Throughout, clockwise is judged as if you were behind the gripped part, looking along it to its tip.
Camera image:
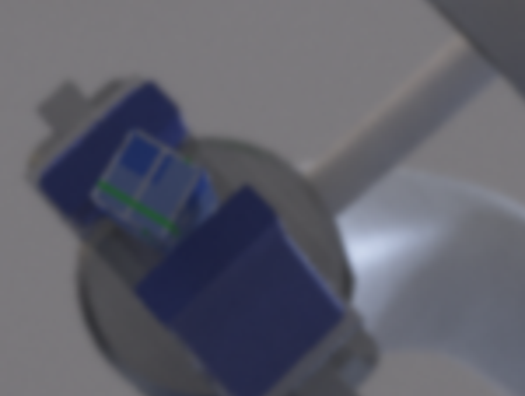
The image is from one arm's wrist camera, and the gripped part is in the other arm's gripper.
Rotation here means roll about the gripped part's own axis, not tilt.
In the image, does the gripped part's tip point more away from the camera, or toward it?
Toward
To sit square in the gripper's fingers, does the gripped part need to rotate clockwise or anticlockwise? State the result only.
Anticlockwise
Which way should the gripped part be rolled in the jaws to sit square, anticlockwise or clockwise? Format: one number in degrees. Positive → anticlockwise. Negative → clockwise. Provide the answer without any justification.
17
